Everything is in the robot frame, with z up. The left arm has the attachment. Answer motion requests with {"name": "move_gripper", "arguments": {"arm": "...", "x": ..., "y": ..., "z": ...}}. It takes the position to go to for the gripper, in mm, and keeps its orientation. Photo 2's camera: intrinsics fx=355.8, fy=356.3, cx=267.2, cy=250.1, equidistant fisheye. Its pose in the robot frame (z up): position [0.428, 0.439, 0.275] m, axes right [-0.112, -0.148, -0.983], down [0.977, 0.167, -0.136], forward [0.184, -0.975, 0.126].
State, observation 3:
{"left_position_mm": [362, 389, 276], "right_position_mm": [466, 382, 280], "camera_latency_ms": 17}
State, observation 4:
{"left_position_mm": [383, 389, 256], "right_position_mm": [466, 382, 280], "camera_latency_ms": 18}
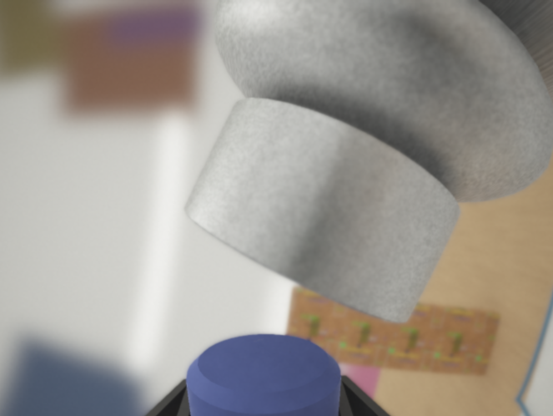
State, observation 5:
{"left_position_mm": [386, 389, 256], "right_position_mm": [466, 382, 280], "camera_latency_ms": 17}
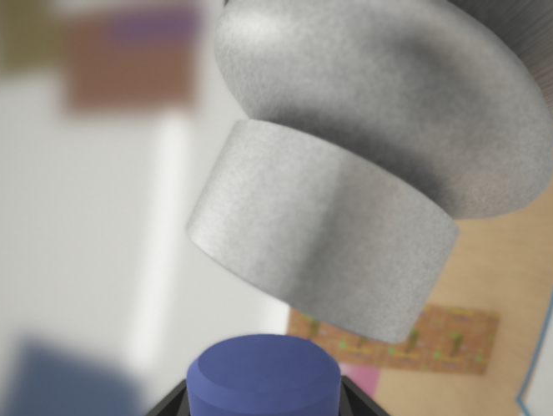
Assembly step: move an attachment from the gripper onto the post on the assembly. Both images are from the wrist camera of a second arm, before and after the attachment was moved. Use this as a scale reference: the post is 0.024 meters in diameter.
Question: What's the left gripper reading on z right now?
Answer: 256
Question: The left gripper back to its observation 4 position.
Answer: {"name": "move_gripper", "arguments": {"arm": "left", "x": 383, "y": 389, "z": 256}}
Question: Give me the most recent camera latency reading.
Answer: 17 ms
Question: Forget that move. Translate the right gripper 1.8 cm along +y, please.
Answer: {"name": "move_gripper", "arguments": {"arm": "right", "x": 466, "y": 400, "z": 280}}
